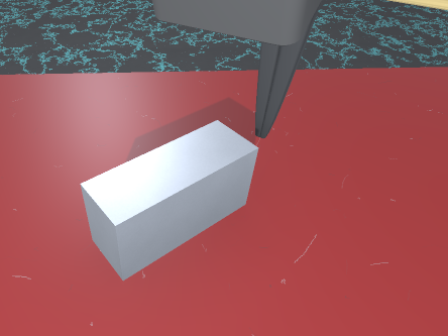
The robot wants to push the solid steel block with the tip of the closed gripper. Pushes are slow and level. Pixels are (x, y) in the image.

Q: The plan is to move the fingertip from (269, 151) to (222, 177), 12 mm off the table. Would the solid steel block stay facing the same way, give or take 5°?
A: Yes.

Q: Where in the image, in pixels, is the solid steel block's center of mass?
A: (173, 195)
